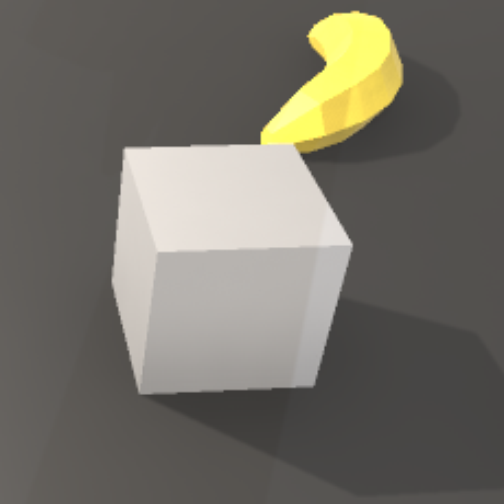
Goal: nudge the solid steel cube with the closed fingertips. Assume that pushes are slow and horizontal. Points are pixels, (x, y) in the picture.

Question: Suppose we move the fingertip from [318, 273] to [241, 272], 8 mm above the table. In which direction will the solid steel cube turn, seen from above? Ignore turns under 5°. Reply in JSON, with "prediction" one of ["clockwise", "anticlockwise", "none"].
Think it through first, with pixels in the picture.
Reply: In the picture, it goes mostly left.
The center of mass is at [218, 265]. Projected to the push's height, it's at [209, 313].
The push's line passes above the center of mass.
Pushing left, above the center of mass, turns it counterclockwise.
Answer: {"prediction": "anticlockwise"}
